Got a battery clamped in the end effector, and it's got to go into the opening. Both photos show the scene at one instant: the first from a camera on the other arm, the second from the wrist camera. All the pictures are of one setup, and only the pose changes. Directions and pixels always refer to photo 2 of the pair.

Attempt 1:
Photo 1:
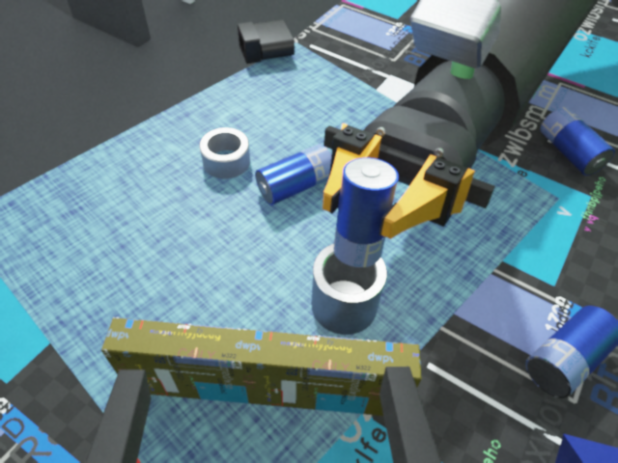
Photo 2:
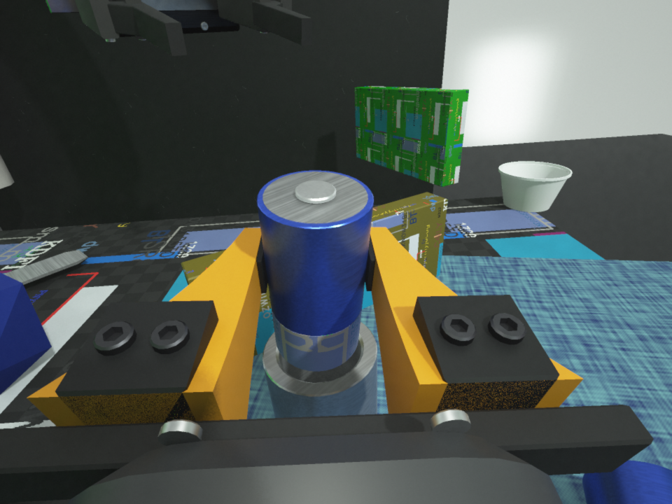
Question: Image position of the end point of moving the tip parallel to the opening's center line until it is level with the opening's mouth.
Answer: (320, 360)

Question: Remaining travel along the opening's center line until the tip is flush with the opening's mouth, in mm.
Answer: 11.1 mm

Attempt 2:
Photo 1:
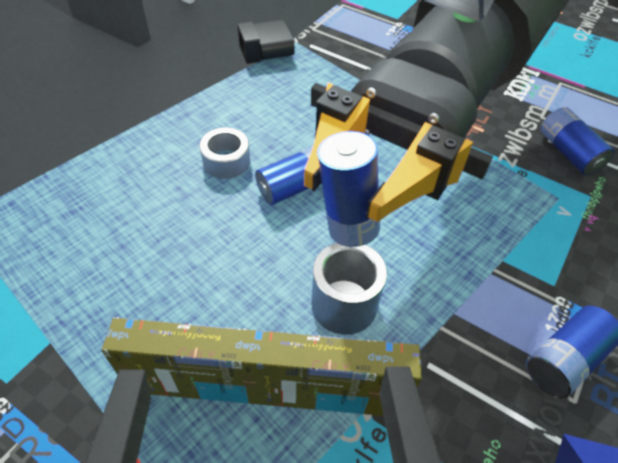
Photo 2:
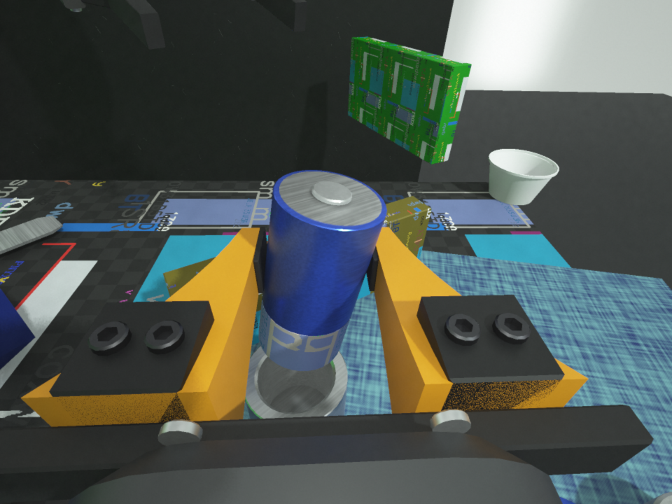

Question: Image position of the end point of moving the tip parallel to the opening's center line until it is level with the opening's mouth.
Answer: (303, 384)

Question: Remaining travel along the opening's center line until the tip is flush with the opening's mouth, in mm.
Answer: 29.6 mm

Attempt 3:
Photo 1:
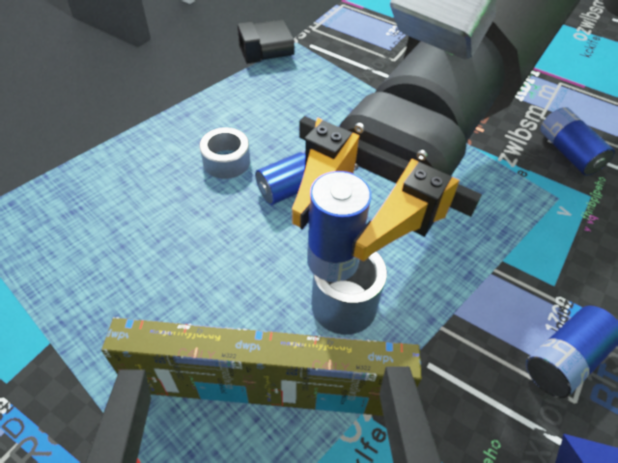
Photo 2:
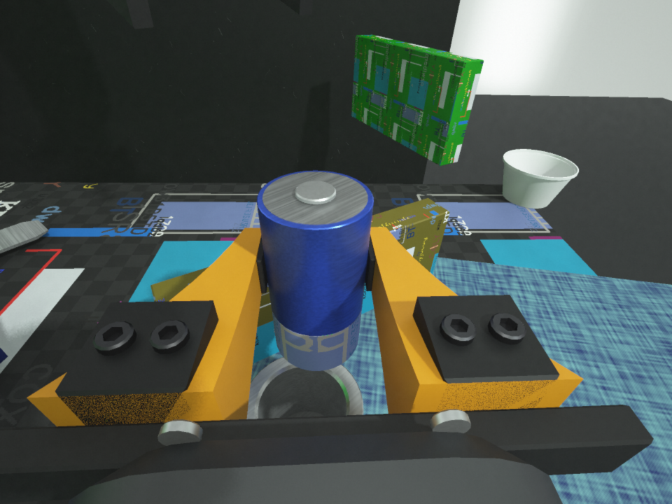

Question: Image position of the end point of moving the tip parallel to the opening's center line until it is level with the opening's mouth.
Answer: (317, 370)

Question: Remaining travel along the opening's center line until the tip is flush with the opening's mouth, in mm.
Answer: 19.7 mm

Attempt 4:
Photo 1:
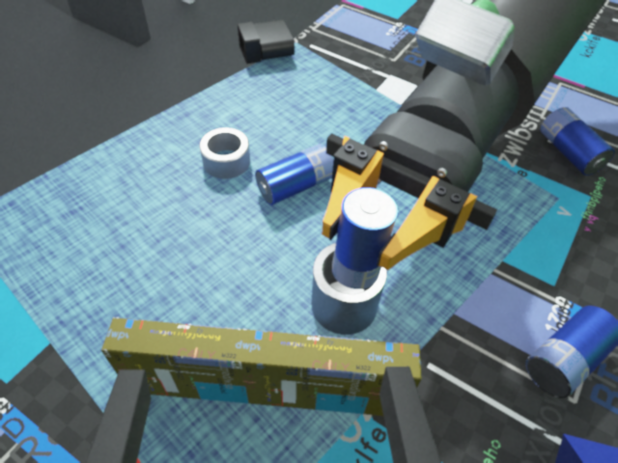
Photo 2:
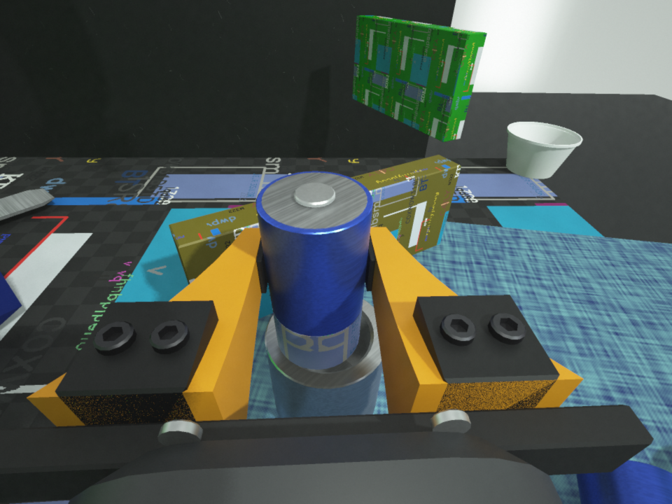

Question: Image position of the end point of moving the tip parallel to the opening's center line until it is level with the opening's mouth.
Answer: (318, 335)

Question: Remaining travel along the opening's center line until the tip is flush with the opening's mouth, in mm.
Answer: 1.1 mm

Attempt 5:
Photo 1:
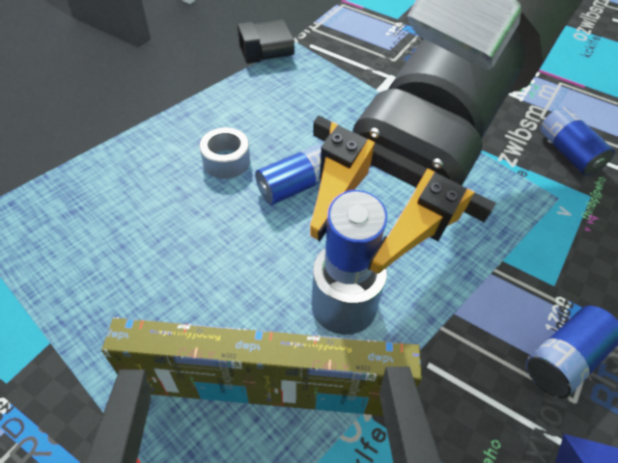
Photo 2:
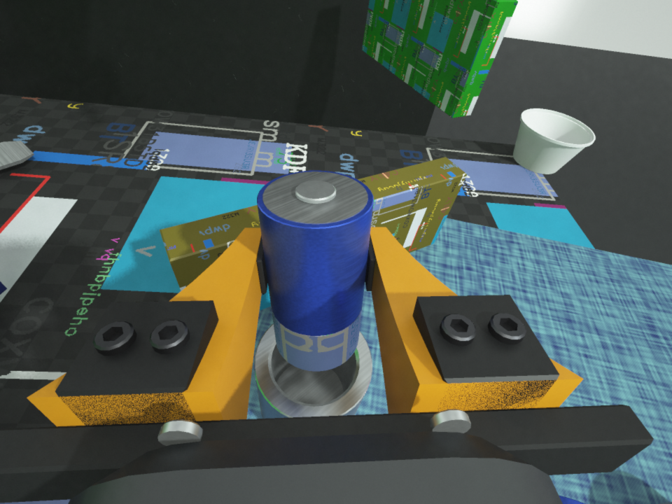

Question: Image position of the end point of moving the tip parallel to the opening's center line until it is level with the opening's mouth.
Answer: (315, 351)

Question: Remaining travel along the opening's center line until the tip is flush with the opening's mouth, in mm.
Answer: 11.3 mm

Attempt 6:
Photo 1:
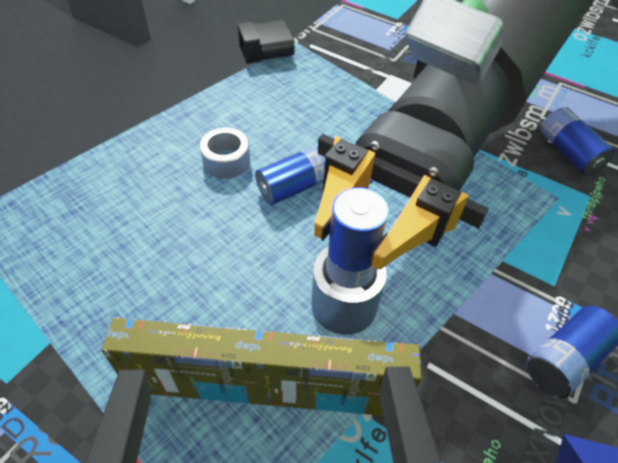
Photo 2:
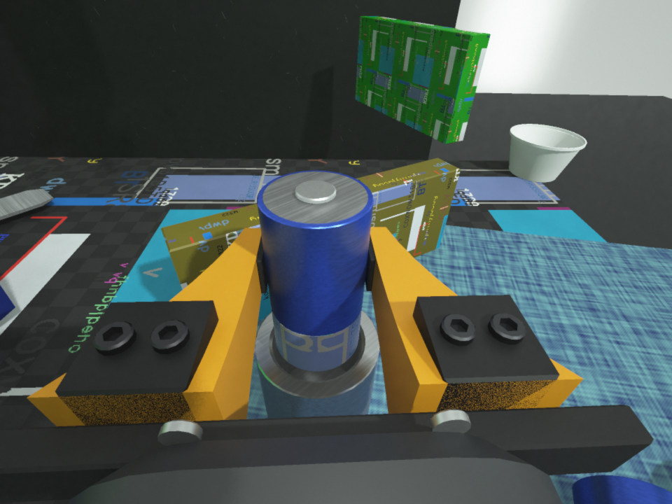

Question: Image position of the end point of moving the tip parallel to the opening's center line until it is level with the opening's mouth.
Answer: (317, 338)

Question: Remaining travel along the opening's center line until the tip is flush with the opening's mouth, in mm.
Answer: 1.7 mm
